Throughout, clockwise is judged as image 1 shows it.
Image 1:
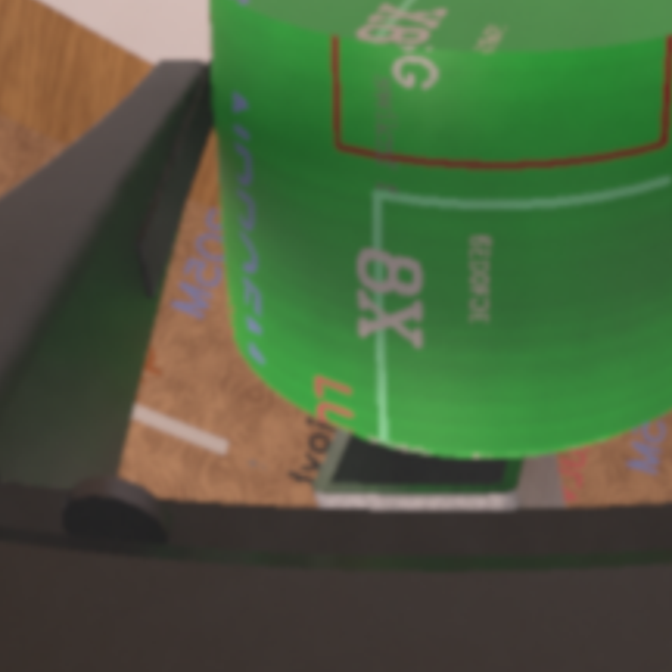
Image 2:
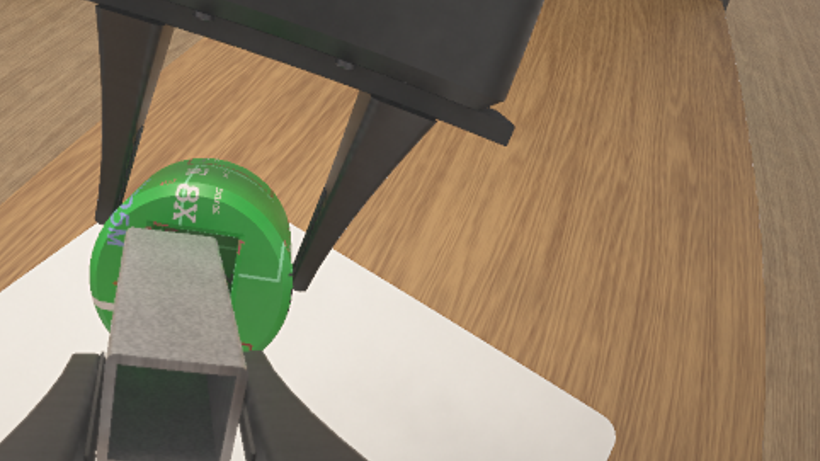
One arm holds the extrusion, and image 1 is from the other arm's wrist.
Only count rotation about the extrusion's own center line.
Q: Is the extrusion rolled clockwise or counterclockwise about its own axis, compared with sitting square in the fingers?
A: counterclockwise
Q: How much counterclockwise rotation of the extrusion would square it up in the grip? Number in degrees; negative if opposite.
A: -8
